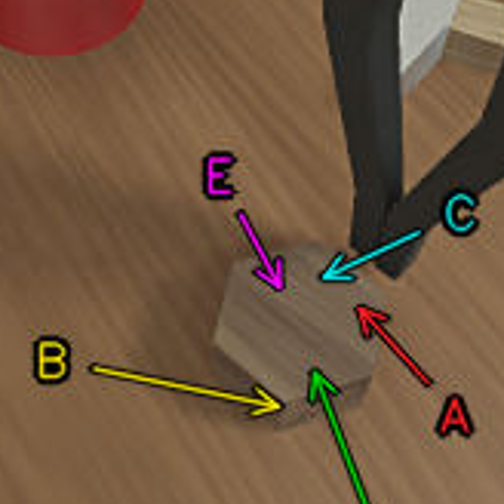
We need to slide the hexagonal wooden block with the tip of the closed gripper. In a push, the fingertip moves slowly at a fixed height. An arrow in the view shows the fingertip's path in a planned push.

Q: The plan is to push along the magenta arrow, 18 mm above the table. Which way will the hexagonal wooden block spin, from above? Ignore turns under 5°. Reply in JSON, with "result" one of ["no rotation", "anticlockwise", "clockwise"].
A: {"result": "no rotation"}
